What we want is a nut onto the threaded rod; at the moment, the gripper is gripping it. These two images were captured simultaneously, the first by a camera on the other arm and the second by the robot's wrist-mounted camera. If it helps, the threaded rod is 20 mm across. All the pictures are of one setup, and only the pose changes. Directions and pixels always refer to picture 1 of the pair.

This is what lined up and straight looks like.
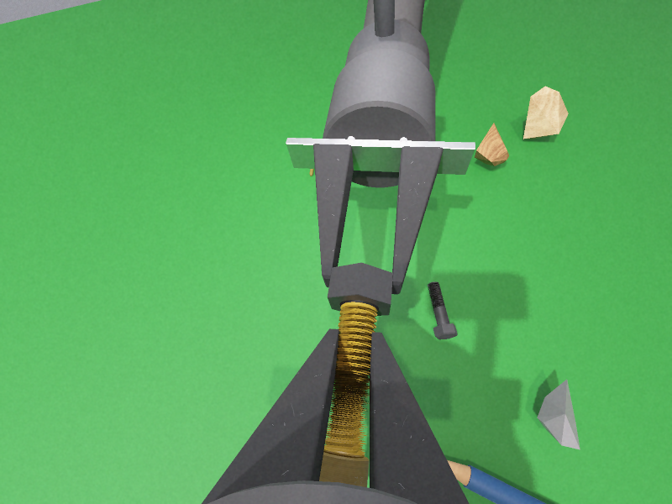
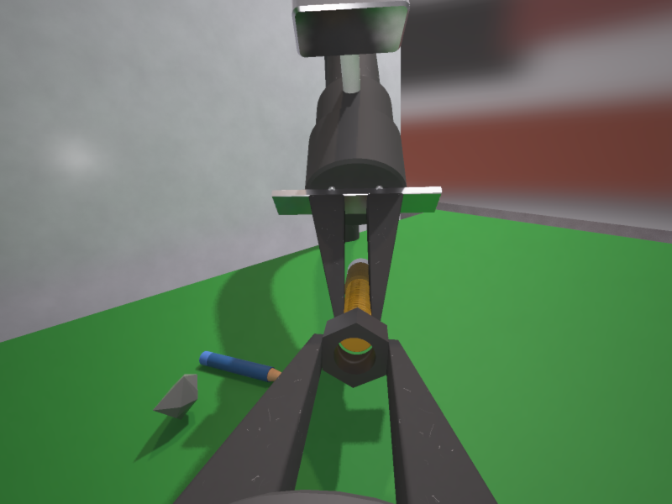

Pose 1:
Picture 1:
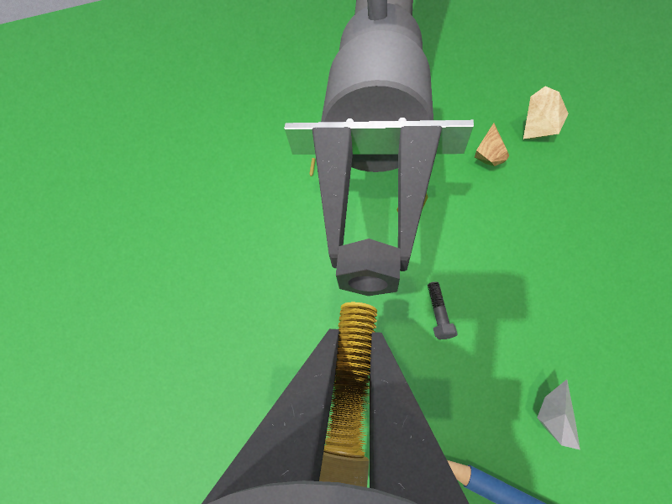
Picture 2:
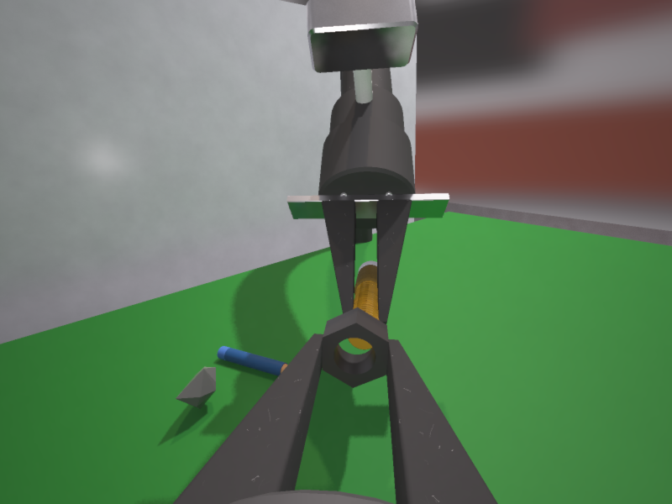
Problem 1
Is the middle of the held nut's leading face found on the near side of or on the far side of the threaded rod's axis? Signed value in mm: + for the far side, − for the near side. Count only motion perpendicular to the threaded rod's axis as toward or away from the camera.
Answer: -5.5
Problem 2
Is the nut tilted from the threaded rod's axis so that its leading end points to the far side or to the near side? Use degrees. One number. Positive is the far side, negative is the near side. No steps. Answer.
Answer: -0.1
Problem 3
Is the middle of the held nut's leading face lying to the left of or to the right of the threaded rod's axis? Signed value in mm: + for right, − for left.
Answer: +3.1
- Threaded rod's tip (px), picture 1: (359, 308)
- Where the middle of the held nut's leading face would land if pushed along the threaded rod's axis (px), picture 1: (365, 305)
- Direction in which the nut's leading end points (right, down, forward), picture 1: [-0.09, 0.88, -0.46]

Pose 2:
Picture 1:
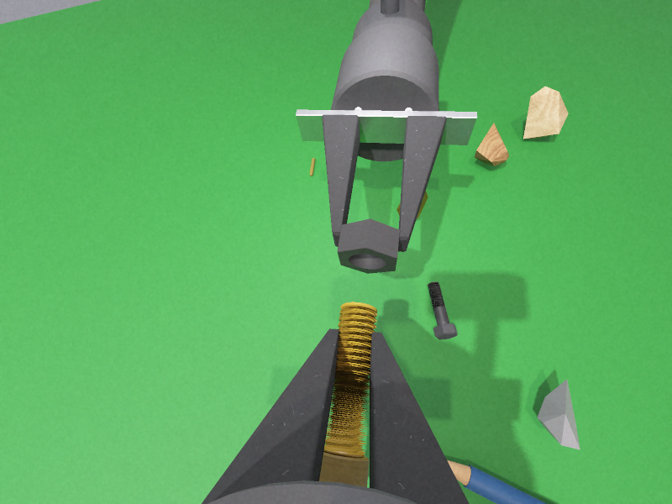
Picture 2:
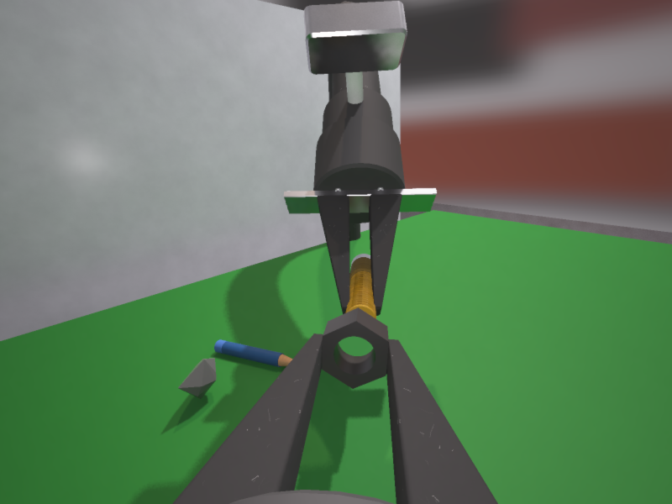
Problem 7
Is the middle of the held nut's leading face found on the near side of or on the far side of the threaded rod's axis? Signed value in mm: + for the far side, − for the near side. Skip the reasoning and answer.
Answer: -1.9
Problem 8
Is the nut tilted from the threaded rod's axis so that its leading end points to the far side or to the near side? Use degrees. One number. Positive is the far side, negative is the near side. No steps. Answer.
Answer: +3.4
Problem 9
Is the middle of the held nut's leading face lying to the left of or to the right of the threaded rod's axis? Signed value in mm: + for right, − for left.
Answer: +1.5
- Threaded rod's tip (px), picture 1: (359, 308)
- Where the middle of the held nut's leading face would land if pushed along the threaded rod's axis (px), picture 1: (362, 307)
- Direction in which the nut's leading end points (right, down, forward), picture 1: [-0.16, 0.90, -0.40]

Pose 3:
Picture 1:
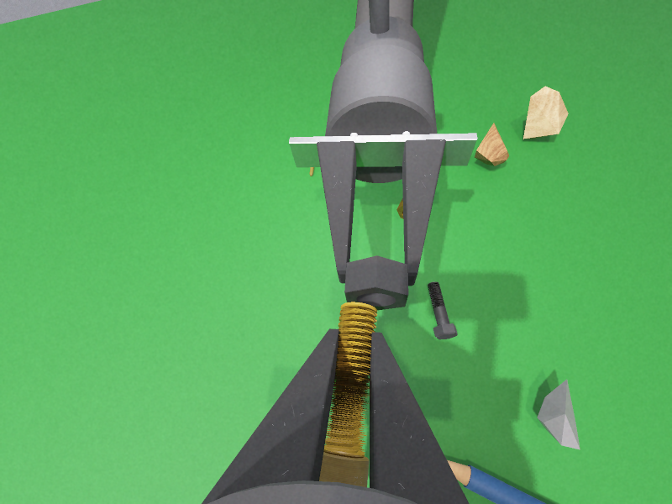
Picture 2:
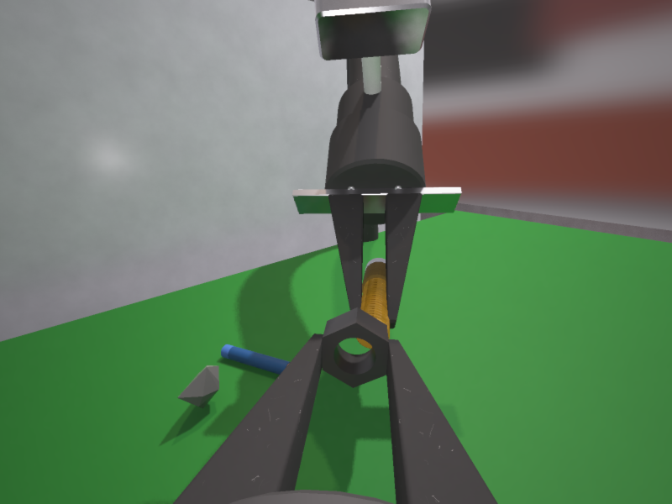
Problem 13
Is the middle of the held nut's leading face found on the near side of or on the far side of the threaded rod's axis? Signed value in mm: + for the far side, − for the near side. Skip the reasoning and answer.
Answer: -0.3
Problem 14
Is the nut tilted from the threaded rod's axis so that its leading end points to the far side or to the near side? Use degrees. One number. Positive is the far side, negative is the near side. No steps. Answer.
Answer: -0.1
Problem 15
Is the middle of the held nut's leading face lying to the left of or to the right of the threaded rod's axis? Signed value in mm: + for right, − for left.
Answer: +8.4
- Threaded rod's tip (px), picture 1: (359, 308)
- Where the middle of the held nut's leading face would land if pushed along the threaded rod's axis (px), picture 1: (375, 309)
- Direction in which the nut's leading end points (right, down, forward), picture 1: [-0.08, 0.89, -0.46]

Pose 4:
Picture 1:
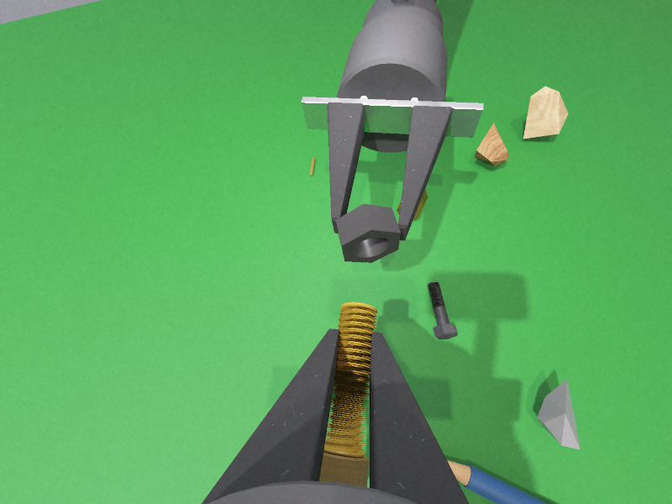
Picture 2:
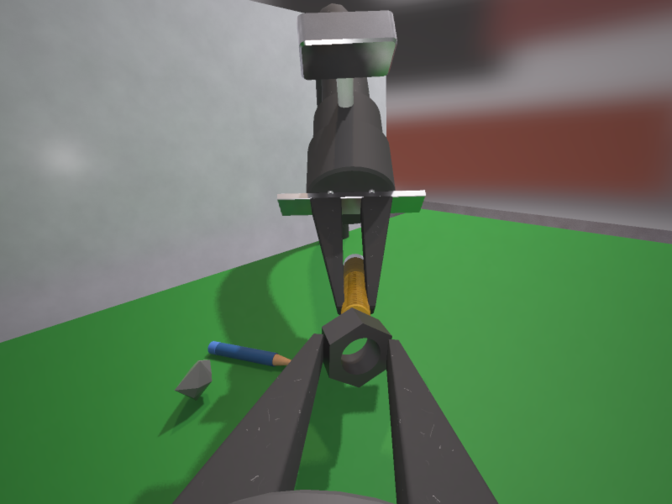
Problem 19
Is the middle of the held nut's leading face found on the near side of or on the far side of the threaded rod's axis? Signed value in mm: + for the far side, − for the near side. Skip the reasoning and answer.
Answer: -6.0
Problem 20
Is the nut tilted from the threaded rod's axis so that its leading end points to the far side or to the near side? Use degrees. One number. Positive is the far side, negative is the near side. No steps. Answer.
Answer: -2.3
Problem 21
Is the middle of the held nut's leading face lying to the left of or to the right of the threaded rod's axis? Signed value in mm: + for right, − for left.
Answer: +3.0
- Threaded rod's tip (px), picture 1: (359, 308)
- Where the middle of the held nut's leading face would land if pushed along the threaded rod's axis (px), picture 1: (365, 305)
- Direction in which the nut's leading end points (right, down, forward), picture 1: [0.19, 0.85, -0.49]
